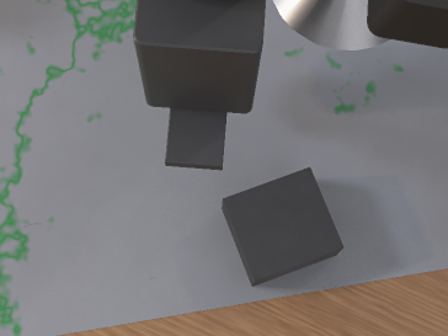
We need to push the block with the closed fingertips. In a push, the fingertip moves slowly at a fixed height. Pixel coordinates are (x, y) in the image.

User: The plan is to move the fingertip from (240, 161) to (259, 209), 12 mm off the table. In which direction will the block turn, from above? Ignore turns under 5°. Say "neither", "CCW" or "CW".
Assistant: CCW

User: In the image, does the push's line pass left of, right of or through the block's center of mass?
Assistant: Left of it

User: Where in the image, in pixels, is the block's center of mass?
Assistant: (280, 227)

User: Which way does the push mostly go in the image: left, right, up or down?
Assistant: down
